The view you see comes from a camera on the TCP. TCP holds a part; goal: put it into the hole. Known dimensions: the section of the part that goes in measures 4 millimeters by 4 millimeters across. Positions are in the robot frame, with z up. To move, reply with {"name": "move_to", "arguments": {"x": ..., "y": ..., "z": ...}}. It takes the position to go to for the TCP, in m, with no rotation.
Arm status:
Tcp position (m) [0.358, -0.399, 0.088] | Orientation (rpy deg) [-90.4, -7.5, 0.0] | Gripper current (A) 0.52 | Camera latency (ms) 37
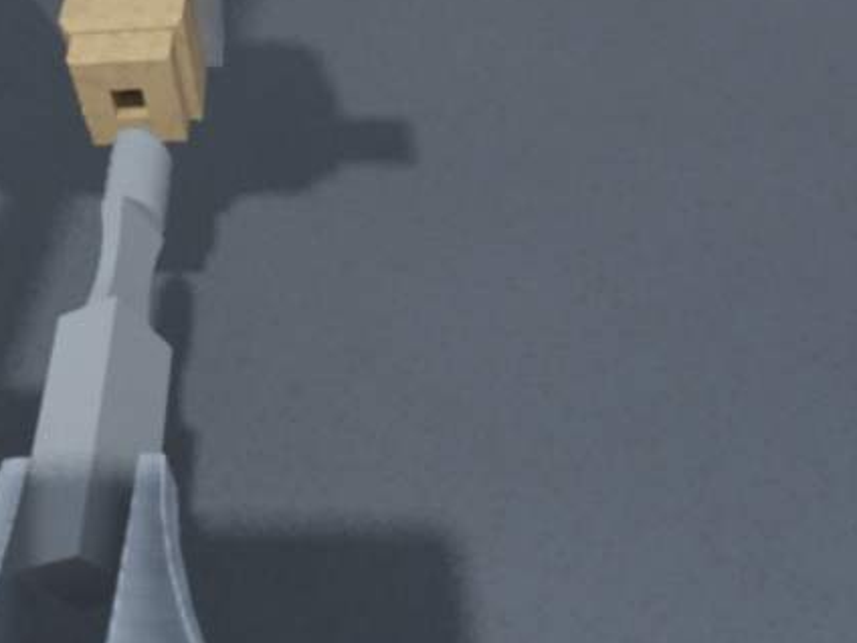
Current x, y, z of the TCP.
[0.358, -0.399, 0.088]
